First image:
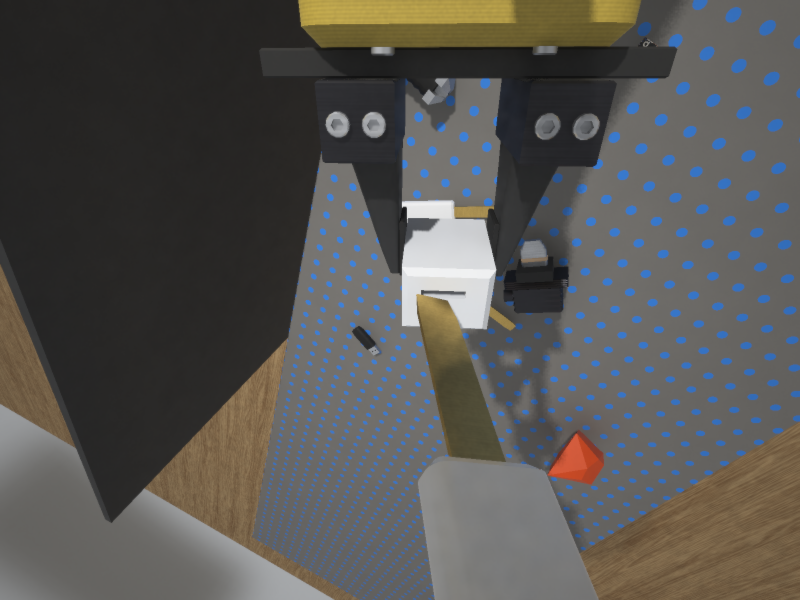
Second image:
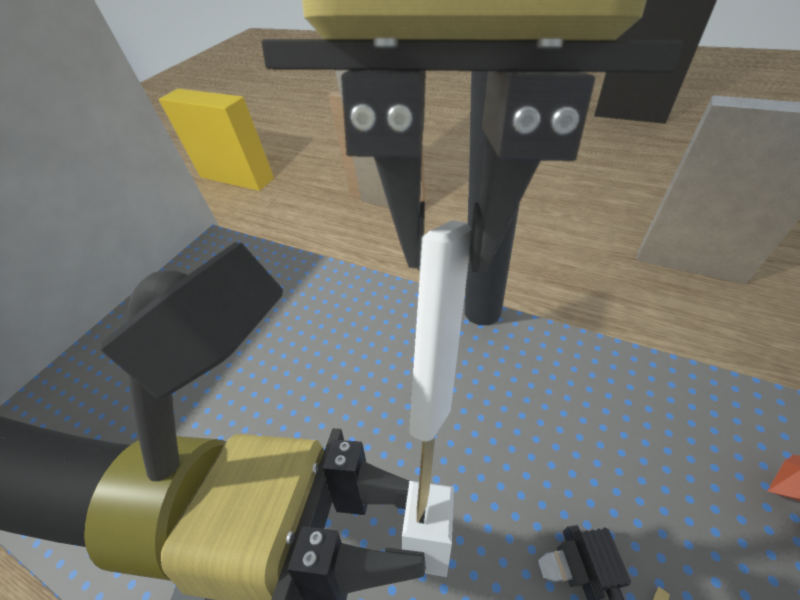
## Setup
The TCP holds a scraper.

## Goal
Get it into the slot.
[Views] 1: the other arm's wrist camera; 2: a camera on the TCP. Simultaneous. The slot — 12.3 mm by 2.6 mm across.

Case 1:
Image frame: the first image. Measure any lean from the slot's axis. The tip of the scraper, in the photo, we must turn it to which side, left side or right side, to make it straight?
right

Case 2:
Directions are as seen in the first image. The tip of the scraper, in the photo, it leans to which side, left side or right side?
left

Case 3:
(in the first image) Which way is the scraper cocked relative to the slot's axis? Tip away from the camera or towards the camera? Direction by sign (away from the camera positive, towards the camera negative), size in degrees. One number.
-2

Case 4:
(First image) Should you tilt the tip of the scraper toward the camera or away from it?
away

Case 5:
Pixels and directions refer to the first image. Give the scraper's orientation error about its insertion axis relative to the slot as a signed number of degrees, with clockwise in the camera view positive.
20°

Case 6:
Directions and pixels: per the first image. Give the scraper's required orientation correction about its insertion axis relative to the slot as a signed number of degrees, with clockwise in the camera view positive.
-20°

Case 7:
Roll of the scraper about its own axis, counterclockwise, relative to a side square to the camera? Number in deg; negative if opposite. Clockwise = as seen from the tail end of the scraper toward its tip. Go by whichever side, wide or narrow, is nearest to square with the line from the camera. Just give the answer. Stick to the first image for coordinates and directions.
-34

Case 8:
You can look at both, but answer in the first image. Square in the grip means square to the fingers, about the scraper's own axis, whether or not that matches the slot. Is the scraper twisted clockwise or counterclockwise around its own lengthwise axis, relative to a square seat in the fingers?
clockwise
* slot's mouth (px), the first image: [443, 294]
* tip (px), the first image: [432, 297]
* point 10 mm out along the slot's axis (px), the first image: [443, 317]
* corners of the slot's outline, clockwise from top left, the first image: [421, 290], [465, 291], [465, 299], [420, 297]
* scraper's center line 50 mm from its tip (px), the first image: [481, 471]
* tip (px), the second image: [421, 514]
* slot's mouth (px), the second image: [422, 509]
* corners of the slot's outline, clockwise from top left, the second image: [421, 495], [426, 496], [424, 524], [418, 523]
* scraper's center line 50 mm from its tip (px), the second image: [430, 423]
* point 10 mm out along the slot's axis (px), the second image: [423, 496]
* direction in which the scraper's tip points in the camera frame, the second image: [-0.04, 0.91, 0.41]
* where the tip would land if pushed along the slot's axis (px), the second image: [421, 516]
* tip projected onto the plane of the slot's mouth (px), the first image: [432, 294]

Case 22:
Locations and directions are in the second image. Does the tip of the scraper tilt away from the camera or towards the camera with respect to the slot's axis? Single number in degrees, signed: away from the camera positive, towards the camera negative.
-10

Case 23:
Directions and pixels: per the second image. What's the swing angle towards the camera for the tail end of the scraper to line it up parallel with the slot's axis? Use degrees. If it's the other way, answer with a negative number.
10
